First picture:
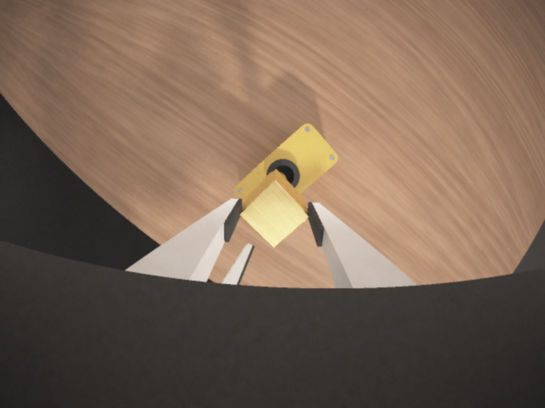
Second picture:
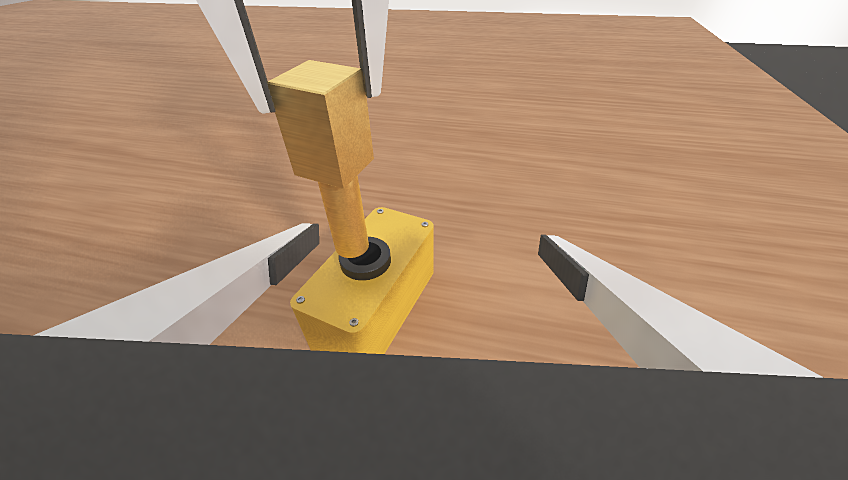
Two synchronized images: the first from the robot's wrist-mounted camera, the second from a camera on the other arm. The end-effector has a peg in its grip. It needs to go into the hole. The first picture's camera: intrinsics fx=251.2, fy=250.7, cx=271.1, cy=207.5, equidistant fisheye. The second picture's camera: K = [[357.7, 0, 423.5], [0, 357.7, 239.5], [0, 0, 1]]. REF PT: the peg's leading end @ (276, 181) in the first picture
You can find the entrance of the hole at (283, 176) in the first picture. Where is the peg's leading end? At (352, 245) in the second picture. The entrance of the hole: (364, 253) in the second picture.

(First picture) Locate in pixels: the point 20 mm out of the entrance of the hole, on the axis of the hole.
(283, 179)
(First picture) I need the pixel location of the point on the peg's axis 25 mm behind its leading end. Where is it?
(275, 188)
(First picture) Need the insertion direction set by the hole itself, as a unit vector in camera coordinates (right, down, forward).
[0.02, -0.25, 0.97]
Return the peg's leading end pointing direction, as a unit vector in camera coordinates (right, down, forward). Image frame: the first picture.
[0.03, -0.29, 0.96]
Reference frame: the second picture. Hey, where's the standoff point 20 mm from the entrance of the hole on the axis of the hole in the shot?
(359, 226)
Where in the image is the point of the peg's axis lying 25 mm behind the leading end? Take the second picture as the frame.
(344, 209)
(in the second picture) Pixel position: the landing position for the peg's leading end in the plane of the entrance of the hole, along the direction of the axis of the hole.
(355, 260)
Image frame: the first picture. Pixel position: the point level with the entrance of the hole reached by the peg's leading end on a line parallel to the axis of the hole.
(276, 179)
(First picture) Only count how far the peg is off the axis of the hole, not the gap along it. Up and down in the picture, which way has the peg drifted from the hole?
Down
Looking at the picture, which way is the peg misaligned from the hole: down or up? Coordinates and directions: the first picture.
Down
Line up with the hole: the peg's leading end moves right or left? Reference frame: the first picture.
Right
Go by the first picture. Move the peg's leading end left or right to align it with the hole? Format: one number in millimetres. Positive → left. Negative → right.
-6
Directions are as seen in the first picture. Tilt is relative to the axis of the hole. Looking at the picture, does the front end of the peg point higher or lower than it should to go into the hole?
higher
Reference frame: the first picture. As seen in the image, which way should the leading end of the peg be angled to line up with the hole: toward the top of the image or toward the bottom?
bottom
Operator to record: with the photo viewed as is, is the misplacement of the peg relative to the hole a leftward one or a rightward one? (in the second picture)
Leftward
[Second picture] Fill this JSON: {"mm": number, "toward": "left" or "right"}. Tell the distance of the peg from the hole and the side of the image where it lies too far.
{"mm": 6, "toward": "left"}
